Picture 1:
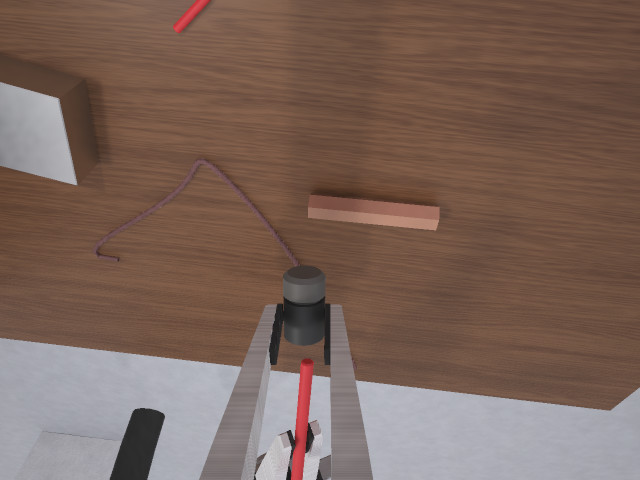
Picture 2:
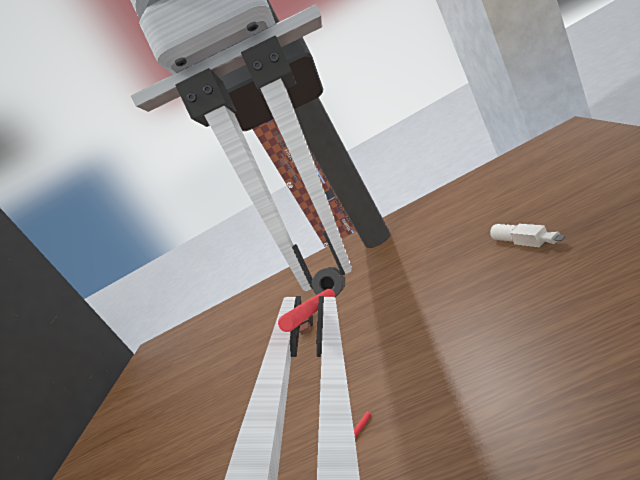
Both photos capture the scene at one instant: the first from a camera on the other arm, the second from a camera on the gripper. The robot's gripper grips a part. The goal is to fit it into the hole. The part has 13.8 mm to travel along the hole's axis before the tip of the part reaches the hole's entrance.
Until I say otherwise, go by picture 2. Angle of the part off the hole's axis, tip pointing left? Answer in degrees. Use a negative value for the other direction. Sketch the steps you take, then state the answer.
Tip at [329, 294]
50 mm back along its center line: [299, 314]
If it were straight, that would be at [310, 311]
The difference has a component of 11.4 px left
At about 3.29 px/mm, that's 11.4 / 3.29 = 3.5 mm
Its rear end leans asin(3.5 / 50) = 4° that way, so its tip points right
Answer: -4
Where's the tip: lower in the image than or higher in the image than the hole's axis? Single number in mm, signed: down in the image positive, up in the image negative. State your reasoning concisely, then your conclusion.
Tip at [329, 294], hole at [327, 283]
Gap along the axis ≈ 13.8 mm
Pushed straight in, it lands at [332, 291]
Its miss has a component of 7.4 px down in the image
Scale that way ≈ 2.2 px/mm
Offset = 7.4 / 2.2 = 3.4 mm
Answer: +3.4
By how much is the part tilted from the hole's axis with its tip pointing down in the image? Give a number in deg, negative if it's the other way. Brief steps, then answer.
Tip at [329, 294]
50 mm back along its center line: [299, 314]
If it were straight, that would be at [310, 311]
The difference has a component of 3.2 px down in the image
At about 3.35 px/mm, that's 3.2 / 3.35 = 1.0 mm
Its rear end leans asin(1.0 / 50) = 1° that way, so its tip points up in the image
Answer: -1
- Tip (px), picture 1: [307, 361]
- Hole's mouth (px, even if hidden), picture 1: [304, 334]
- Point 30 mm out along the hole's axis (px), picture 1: [303, 404]
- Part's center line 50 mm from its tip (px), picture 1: [298, 465]
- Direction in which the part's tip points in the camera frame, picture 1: [0.09, -0.95, -0.31]
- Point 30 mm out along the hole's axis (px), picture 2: [317, 289]
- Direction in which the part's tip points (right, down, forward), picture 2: [0.18, 0.01, 0.98]
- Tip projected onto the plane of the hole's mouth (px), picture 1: [307, 328]
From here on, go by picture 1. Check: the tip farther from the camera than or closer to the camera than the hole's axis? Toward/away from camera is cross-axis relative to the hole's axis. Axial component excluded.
Farther
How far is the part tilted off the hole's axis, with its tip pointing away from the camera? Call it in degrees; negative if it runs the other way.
0
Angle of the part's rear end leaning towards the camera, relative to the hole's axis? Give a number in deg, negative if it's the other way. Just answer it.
0
